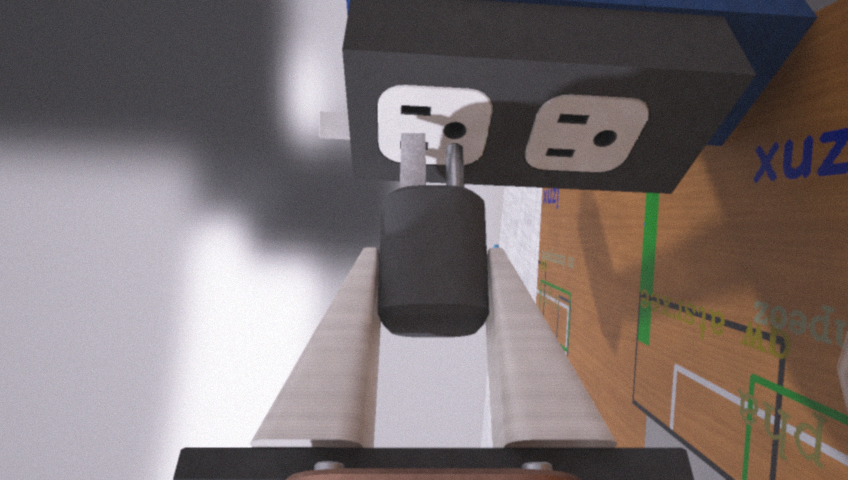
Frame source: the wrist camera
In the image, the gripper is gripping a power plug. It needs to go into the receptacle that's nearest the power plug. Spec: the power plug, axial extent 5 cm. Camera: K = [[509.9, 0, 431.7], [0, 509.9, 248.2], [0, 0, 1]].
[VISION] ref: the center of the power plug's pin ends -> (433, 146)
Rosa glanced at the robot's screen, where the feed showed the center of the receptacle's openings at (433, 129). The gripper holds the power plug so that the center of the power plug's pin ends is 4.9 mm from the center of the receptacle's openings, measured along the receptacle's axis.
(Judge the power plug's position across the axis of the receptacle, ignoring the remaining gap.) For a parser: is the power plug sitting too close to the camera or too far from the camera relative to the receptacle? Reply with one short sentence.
It is too far from the camera.
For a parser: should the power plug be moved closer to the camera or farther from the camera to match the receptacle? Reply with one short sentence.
It should be moved closer to the camera.
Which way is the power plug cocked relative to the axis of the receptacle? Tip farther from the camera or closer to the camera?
closer
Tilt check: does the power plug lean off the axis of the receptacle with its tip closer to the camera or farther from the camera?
closer
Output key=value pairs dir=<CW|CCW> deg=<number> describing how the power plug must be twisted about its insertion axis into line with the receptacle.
dir=CW deg=4
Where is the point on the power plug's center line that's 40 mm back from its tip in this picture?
(433, 288)
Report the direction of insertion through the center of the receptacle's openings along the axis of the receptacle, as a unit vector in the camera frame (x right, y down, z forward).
[0.00, -0.83, 0.56]
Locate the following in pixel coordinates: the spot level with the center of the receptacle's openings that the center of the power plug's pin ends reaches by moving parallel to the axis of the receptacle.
(433, 133)
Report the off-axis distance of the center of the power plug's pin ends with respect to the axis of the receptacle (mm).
1.6 mm
